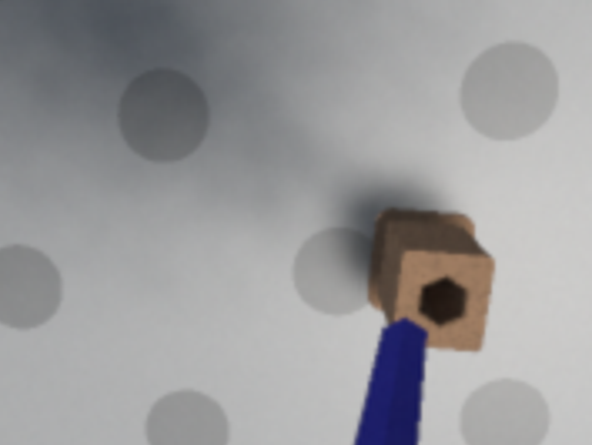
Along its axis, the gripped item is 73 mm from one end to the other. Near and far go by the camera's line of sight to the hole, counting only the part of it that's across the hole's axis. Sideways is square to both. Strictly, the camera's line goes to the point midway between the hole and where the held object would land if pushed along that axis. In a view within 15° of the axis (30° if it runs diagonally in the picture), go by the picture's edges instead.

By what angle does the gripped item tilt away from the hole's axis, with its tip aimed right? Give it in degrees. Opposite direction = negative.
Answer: 7

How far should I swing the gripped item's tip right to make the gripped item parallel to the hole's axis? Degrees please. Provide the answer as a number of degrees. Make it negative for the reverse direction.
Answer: -7

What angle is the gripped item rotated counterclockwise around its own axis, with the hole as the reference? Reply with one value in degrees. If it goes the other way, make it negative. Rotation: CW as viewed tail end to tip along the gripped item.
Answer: 4

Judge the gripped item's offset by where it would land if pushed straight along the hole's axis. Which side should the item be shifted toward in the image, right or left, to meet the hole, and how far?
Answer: Right, 8.0 mm

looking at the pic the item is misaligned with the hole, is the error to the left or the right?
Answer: to the left
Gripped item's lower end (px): [404, 341]
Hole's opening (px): [442, 301]
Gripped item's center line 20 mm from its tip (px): [397, 383]
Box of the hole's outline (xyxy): [418, 277, 467, 325]
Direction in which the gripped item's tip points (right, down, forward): [0.25, -0.28, 0.93]
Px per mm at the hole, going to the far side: 5.7
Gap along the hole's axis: 24.7 mm
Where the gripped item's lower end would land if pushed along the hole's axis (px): [389, 301]
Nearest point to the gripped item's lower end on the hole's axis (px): [466, 341]
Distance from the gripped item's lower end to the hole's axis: 9.0 mm
